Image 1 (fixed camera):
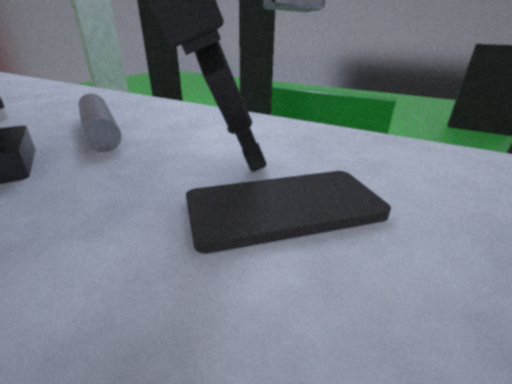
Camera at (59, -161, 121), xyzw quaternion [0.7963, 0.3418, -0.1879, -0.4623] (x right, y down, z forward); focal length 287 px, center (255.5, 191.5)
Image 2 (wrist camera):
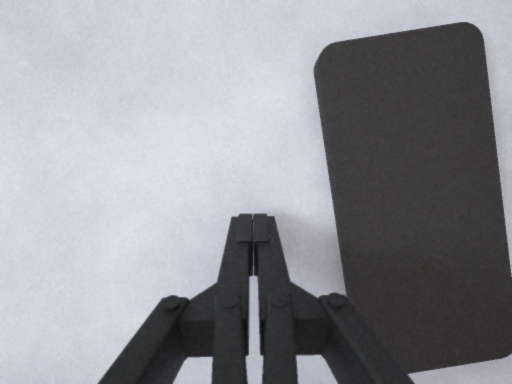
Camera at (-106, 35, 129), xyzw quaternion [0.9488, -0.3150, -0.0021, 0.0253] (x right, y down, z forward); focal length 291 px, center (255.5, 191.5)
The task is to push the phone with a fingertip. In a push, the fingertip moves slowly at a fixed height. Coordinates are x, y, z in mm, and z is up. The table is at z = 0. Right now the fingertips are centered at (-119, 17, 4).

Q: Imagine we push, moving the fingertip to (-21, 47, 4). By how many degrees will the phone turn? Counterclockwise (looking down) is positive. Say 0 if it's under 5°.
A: -26

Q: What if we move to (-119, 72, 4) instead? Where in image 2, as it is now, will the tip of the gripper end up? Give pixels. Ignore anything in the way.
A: (175, 127)

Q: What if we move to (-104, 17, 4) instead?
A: (280, 209)
